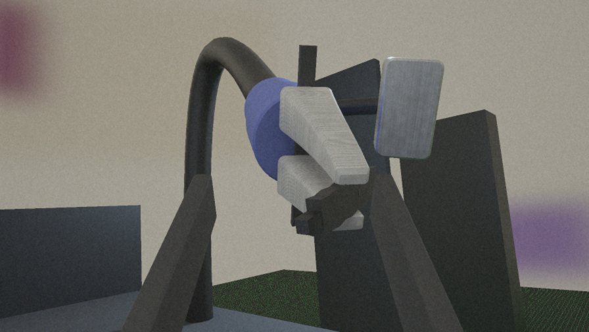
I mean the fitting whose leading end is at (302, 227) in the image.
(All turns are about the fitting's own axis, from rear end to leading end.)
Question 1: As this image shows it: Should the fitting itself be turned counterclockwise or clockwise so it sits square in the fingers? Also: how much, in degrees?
Clockwise, 13.5 degrees
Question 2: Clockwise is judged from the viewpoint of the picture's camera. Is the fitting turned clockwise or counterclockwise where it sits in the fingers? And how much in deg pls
Counterclockwise, 13.5 degrees
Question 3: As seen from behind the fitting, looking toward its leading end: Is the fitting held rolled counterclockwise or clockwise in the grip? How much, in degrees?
Clockwise, 13.5 degrees
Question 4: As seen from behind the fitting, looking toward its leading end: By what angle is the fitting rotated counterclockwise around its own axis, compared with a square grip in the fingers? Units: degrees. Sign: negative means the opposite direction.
-13.5
